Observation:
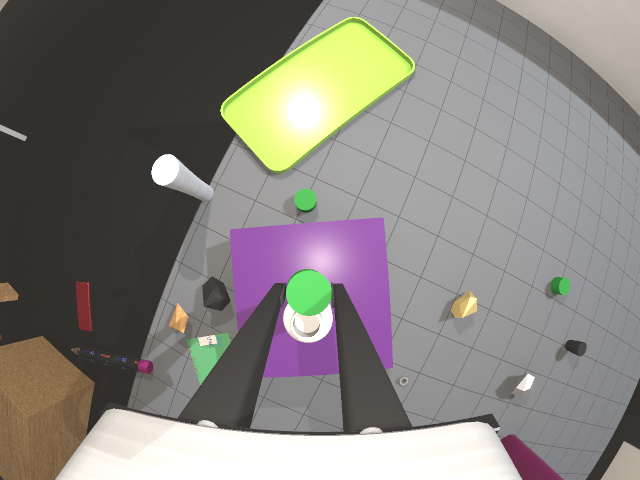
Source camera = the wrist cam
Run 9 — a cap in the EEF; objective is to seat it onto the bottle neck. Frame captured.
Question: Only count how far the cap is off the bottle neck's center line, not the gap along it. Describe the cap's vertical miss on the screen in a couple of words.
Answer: Too far up
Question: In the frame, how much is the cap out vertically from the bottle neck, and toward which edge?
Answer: 21.2 mm, toward the top edge
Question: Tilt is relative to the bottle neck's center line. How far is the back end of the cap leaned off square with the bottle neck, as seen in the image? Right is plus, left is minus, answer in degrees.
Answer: 6°
